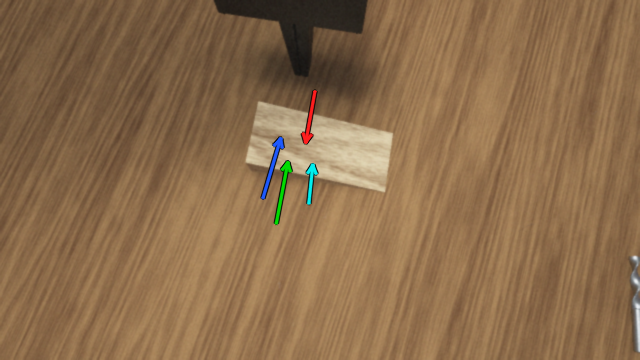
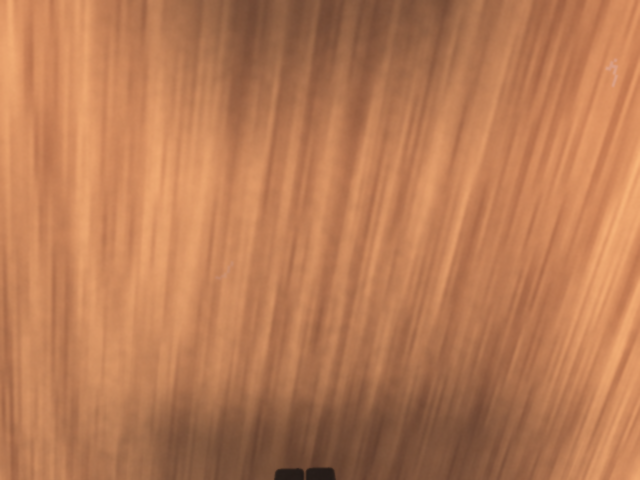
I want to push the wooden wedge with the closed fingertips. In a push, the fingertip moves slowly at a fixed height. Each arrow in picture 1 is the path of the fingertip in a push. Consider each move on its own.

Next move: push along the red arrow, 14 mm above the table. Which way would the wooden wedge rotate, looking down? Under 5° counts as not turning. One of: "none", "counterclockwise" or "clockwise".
none

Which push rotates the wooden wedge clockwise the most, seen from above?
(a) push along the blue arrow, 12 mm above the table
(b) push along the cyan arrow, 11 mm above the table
(a)
